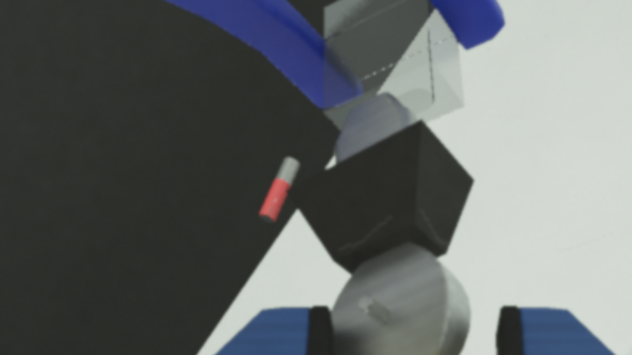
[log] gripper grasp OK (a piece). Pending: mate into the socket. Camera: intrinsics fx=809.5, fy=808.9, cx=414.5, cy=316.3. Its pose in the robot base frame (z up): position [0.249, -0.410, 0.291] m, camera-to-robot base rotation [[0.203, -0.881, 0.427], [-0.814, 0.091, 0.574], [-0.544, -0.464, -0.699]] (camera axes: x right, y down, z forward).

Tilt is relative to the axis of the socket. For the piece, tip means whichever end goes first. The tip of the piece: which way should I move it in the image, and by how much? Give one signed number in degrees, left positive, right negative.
-4.2°
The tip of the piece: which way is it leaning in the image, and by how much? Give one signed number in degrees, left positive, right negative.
4.2°
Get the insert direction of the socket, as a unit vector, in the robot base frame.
[0.97, 0.25, 0.07]
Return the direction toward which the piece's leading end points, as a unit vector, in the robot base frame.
[0.94, 0.31, 0.09]
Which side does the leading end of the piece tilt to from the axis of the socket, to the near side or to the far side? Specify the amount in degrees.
0.9° to the far side
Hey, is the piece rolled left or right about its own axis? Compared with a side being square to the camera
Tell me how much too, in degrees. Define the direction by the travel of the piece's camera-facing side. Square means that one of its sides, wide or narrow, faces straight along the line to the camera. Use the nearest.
28.4° left
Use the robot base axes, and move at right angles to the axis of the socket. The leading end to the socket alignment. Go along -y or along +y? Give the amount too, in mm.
0.5 mm +y
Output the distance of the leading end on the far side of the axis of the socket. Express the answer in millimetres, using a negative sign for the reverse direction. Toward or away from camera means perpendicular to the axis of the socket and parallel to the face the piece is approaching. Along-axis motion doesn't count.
-5.6
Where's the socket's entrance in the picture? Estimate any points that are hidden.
(394, 111)
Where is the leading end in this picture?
(371, 105)
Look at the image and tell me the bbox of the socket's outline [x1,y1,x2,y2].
[355, 88, 433, 132]
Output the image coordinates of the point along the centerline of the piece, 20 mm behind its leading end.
(385, 219)
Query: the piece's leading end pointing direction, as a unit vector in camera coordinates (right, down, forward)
[-0.12, -0.85, 0.52]
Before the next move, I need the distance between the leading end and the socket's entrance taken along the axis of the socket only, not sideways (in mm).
4.4
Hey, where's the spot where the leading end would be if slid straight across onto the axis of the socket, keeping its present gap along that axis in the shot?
(394, 133)
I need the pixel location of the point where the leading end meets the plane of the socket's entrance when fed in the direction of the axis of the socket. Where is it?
(370, 82)
